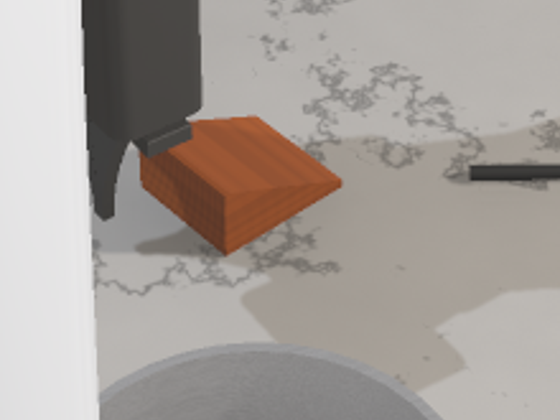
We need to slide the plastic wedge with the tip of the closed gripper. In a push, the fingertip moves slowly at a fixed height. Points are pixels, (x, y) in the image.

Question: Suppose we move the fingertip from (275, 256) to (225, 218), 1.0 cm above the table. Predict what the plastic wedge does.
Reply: It slides, and turns clockwise by about 15° (seen from above).
